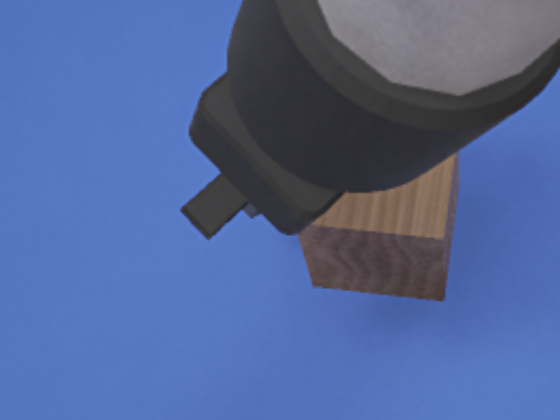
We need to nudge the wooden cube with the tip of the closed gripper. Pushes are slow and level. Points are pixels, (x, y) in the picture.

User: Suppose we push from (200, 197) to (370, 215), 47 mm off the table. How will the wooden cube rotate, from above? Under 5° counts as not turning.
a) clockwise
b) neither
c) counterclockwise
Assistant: c
